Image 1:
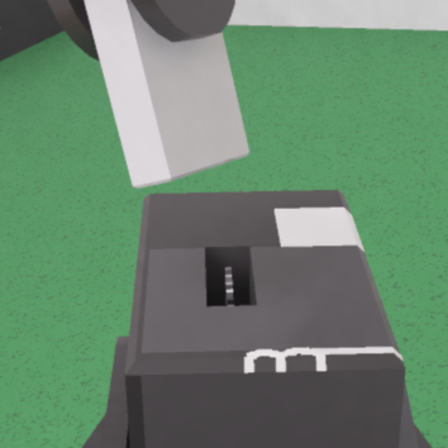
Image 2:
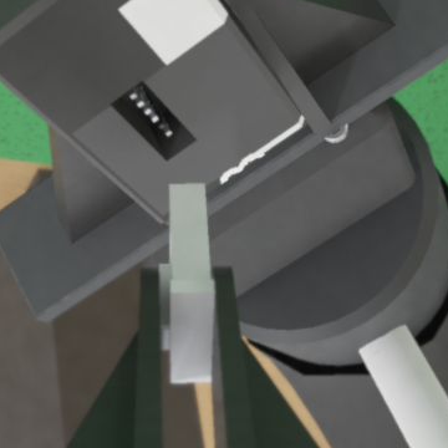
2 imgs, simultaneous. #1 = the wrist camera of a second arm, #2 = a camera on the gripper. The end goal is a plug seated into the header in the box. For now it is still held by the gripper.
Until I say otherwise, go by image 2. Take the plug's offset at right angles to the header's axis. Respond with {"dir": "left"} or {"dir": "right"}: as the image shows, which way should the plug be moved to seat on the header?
{"dir": "right"}
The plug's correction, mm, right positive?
2.4 mm
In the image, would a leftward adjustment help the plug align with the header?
No
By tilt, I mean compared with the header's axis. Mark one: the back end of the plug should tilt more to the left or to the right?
right
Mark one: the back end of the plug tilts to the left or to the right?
left
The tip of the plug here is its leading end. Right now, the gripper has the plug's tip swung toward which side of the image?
Right
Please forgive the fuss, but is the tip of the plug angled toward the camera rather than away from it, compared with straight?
No
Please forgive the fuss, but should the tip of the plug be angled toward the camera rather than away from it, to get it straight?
Yes
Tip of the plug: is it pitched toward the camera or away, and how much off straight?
Away, 13°
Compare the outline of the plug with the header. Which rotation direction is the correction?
Counterclockwise
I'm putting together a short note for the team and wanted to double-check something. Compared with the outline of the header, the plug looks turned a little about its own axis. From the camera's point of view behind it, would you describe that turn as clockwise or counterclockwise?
Clockwise
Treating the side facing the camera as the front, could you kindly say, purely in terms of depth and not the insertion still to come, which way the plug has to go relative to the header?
Toward the front
